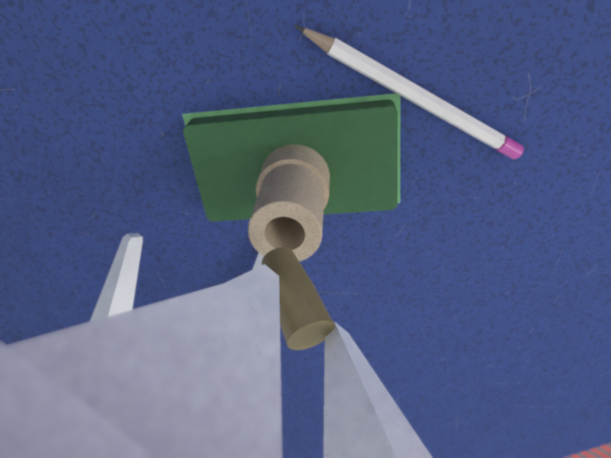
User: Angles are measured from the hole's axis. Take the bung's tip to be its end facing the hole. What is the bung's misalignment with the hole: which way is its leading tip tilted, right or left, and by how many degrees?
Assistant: Left, 27.4 degrees

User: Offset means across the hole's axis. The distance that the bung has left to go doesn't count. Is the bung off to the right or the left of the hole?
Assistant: It's off to the left.

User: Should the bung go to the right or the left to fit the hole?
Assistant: It should go to the right.

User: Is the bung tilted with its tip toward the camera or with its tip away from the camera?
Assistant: It's tilted 11.5° with its tip toward the camera.

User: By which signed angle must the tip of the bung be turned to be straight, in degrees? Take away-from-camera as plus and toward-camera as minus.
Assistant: +11.5°
